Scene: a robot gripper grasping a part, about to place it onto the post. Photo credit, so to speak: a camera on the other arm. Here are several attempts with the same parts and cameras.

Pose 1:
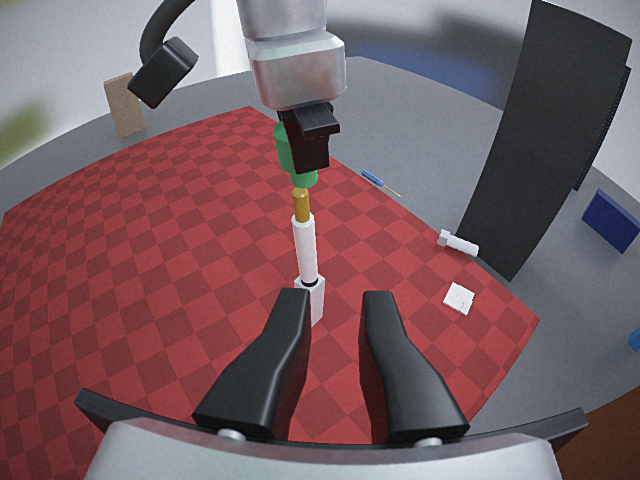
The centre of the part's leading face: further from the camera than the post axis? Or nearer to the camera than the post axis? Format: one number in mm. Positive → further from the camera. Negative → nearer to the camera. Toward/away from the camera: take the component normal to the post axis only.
1.0

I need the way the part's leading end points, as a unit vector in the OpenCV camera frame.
[0.05, 0.58, 0.82]

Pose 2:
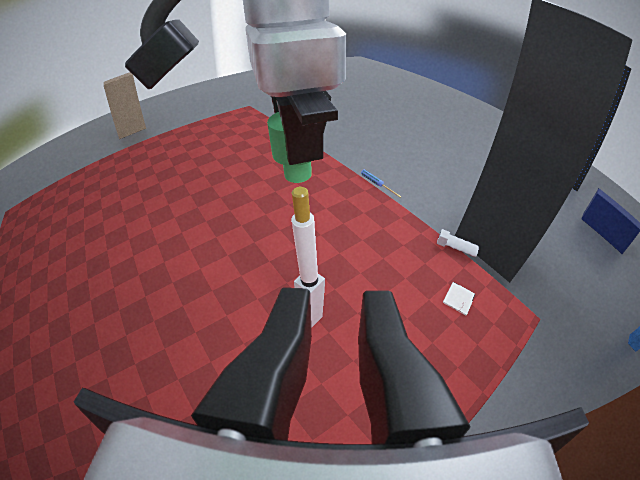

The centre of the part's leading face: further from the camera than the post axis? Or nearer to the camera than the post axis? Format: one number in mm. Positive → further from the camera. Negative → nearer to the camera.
0.0

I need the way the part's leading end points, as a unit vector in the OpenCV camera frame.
[0.03, 0.64, 0.77]

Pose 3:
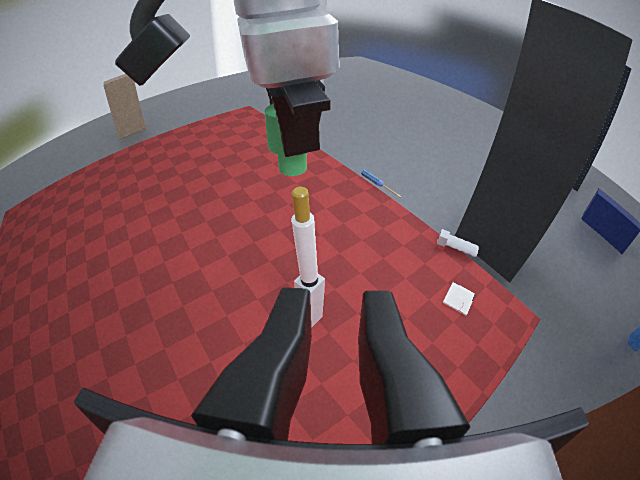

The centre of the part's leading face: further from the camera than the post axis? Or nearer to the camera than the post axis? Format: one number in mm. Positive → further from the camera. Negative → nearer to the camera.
-1.5

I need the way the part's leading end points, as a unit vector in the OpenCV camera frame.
[-0.02, 0.69, 0.72]

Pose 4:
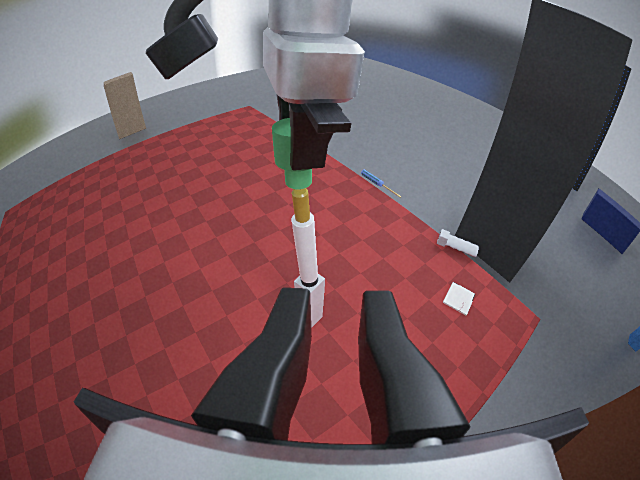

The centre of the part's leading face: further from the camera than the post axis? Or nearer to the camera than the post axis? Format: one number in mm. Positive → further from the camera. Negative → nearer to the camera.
0.3

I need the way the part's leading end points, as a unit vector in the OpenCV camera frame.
[-0.01, 0.70, 0.72]

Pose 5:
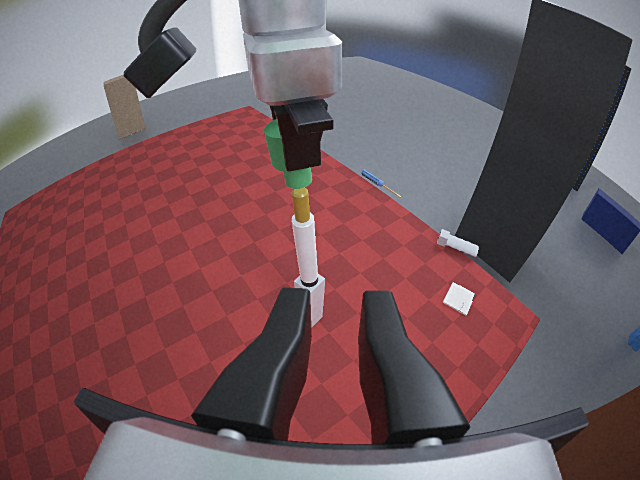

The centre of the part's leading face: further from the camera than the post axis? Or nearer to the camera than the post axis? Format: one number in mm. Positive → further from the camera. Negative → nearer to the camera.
-2.2

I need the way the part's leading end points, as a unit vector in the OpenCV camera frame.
[0.10, 0.65, 0.75]

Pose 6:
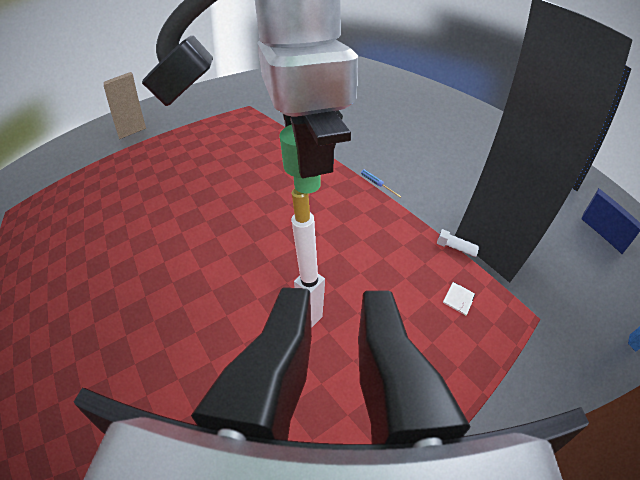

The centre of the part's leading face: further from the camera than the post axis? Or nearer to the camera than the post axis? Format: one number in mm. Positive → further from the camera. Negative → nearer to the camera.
1.6

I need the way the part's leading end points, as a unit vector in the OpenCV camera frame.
[0.02, 0.64, 0.77]
